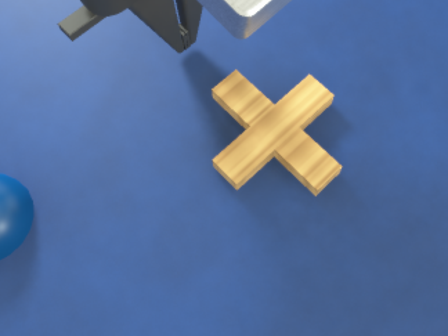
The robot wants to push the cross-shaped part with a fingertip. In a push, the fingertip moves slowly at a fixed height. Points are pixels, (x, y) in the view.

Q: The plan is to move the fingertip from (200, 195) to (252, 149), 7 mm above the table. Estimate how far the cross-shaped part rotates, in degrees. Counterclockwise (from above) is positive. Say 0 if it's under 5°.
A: 0
